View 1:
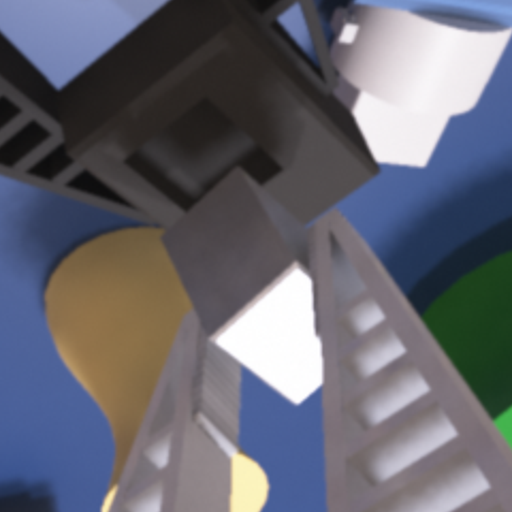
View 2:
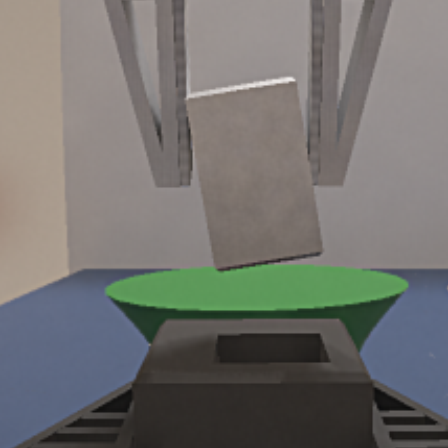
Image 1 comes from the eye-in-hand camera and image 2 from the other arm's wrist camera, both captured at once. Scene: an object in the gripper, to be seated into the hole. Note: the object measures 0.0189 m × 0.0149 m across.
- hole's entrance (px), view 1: (205, 165)
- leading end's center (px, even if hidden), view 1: (238, 234)
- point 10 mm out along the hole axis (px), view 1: (219, 208)
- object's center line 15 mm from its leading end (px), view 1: (272, 295)
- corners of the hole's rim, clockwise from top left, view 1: (122, 161), (205, 96), (284, 169), (204, 227)
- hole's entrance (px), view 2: (270, 347)
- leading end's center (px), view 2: (268, 253)
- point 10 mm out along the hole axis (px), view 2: (270, 279)
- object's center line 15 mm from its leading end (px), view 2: (251, 152)
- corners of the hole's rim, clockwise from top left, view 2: (217, 334), (320, 333), (330, 362), (212, 363)
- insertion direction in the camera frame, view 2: [0.01, 0.98, 0.21]
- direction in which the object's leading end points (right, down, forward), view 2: [0.16, 0.95, 0.26]
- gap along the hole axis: 0.0134 m
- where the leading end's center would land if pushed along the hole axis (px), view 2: (268, 342)
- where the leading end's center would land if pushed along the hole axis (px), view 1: (218, 175)
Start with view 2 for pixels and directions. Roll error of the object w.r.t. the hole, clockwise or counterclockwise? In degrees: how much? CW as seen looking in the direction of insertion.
0°
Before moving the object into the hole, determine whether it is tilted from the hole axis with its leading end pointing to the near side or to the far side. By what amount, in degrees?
3° to the far side
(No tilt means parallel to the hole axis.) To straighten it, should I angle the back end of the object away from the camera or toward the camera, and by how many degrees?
Away from the camera, 3 degrees
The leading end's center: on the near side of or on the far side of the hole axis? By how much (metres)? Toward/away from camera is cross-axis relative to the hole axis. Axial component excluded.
0.0031 m to the far side
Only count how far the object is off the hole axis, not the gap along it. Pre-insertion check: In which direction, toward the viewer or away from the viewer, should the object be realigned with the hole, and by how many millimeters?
Toward the viewer, 3.1 mm
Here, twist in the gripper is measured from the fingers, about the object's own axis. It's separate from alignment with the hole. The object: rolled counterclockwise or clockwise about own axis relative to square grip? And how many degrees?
0°
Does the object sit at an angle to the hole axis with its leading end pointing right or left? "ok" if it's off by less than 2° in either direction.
right
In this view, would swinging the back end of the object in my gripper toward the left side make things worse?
Yes
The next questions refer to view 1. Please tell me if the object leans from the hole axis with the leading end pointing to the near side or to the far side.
far side
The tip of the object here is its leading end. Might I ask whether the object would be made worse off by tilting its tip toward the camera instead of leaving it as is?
No
